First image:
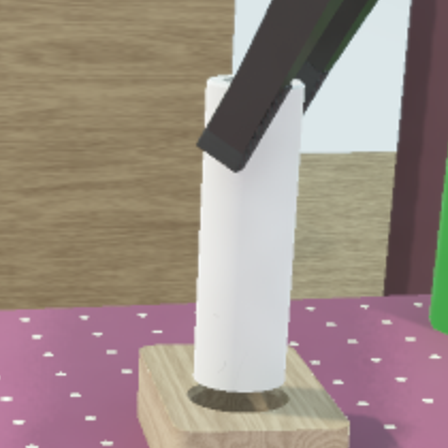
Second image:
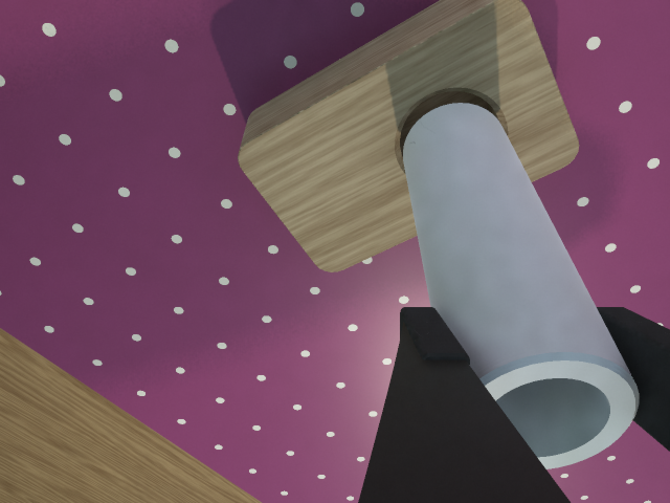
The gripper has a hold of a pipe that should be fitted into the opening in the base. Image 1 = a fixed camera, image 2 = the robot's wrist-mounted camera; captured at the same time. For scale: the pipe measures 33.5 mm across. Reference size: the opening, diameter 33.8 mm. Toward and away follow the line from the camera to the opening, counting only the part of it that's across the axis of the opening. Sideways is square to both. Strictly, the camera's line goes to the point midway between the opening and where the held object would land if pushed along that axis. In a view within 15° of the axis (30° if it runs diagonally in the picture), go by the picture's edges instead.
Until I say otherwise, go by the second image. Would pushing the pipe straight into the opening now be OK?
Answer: Yes. It's lined up and straight, so guide it straight in.
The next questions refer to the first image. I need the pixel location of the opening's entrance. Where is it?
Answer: [237, 396]
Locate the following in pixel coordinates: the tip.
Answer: [238, 377]
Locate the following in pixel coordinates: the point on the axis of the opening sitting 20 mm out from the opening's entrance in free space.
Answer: [240, 344]
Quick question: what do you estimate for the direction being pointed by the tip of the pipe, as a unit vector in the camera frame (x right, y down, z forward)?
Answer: [-0.03, 0.92, 0.39]
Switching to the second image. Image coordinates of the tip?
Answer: [454, 151]
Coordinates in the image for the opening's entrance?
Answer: [450, 142]
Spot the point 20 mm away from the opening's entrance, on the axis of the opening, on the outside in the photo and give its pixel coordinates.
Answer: [460, 171]
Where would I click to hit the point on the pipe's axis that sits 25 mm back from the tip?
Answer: [467, 191]
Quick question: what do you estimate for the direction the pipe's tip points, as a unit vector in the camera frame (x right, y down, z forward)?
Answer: [0.00, -0.60, 0.80]
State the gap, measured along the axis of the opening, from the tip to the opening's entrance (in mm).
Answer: 7.1
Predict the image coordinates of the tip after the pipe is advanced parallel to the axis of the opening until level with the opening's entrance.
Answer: [450, 141]
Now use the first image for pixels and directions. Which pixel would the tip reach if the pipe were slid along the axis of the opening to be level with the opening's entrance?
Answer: [237, 396]
